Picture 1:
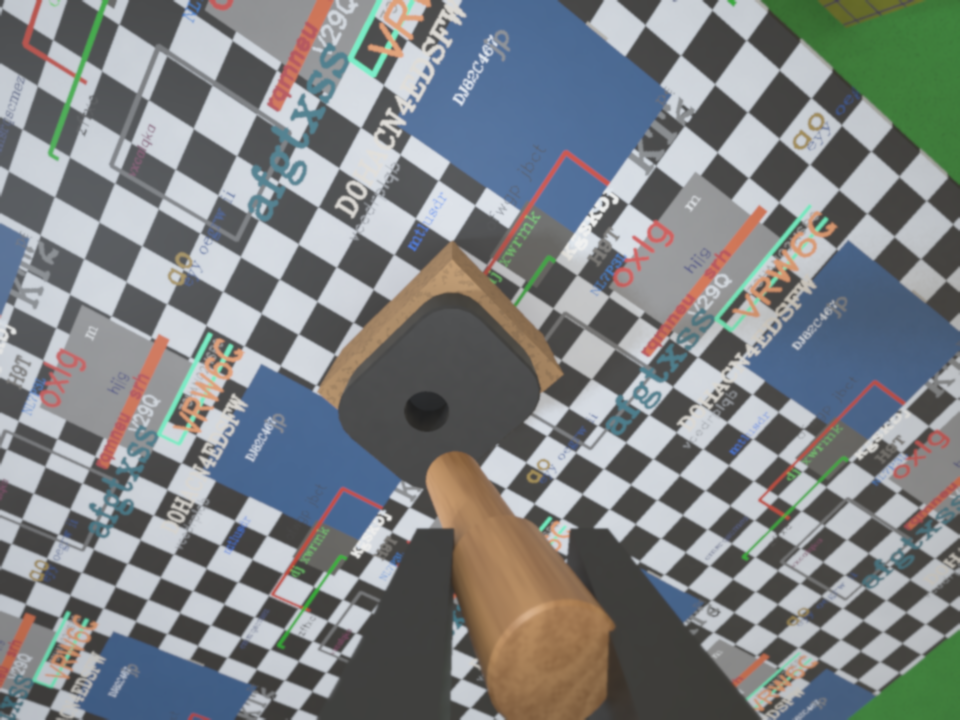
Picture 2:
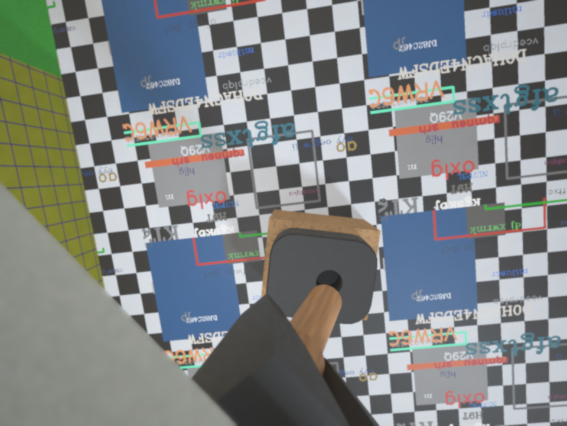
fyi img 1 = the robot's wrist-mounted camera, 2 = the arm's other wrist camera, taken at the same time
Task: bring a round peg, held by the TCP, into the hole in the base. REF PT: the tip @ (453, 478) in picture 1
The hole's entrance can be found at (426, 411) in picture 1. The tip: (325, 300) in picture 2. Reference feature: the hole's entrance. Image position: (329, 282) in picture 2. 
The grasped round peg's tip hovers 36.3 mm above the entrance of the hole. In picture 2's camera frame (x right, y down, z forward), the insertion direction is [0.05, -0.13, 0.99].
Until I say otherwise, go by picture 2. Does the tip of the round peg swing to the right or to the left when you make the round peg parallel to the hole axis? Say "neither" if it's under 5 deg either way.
Left
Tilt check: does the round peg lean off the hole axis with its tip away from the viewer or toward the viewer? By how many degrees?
Away, 4 deg
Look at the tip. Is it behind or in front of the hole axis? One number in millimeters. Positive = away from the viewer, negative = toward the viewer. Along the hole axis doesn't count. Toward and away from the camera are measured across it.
-7.1
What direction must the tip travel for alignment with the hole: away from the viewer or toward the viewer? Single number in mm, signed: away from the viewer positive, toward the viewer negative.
+7.1
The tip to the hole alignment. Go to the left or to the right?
Right
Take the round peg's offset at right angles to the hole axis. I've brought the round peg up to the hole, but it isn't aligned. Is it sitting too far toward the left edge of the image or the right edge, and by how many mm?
The left edge, 3.8 mm
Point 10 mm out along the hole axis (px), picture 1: (425, 427)
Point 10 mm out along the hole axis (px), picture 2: (331, 290)
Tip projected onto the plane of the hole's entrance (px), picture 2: (318, 271)
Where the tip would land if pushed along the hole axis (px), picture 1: (453, 410)
